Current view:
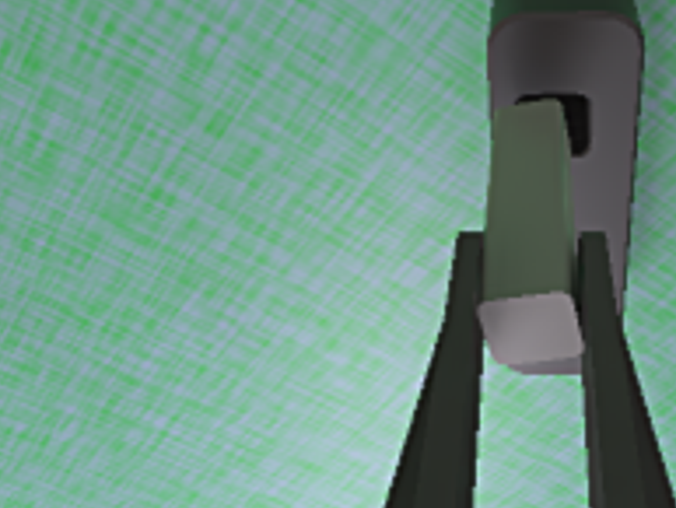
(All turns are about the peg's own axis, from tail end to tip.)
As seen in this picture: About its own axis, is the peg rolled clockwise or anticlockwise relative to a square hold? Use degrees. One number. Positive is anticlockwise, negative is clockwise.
10

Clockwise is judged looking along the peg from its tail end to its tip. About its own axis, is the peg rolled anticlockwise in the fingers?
Yes
